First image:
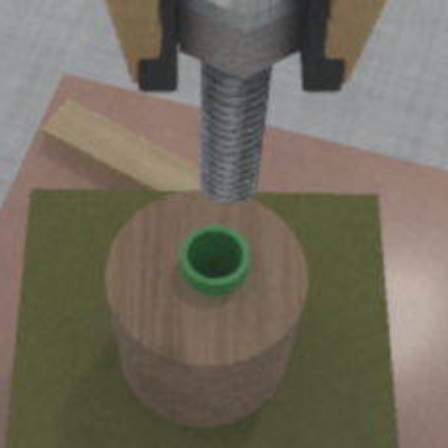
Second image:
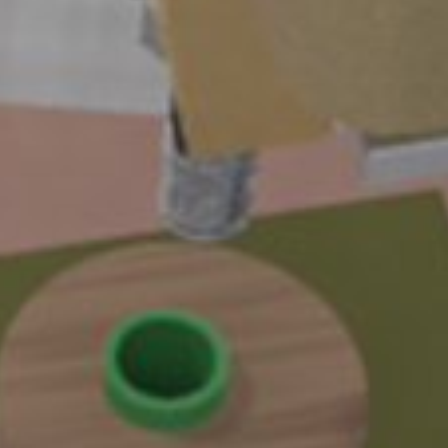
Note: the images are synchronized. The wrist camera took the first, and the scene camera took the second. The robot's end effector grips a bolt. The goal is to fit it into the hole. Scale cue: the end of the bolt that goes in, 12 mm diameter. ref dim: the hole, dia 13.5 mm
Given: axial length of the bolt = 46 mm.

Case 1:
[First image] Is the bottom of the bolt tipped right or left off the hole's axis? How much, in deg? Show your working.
Bottom at [228, 181]
30 mm back along its center line: [237, 57]
If it were straight, that would be at [237, 57]
The difference has a component of 0.4 px left
At about 6.22 px/mm, that's 0.4 / 6.22 = 0.1 mm
Its top leans asin(0.1 / 30) = 0° that way
=> 0°
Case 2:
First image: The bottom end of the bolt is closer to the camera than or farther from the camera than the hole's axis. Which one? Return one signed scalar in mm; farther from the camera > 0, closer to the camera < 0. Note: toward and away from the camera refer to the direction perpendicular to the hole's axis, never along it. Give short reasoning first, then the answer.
The first image: bottom at [228, 181], hole at [215, 254]
The second image: bottom at [204, 206], hole at [165, 358]
Let g be the gap along the axis, d the offset away from the first image's camera, and s the offset to the right in the first image
s ≈ 1.9 mm
In the first image it looks 14.1 mm out along the axis: 0.55 g + 0.83 d - 0.01 s = 14.1
In the second image it looks 19.9 mm out along the axis: 0.58 g - 0.22 d + 0.78 s = 19.9
Solving: g = 30.5 mm, d = -3.2 mm
=> -3.2
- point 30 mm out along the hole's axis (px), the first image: [219, 168]
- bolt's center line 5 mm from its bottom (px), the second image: [206, 183]
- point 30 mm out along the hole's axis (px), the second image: [181, 222]
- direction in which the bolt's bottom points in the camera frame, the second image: [-0.03, 0.59, 0.81]
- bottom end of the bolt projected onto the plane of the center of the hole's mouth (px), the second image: [187, 344]
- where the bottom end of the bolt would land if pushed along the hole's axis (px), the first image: [222, 266]
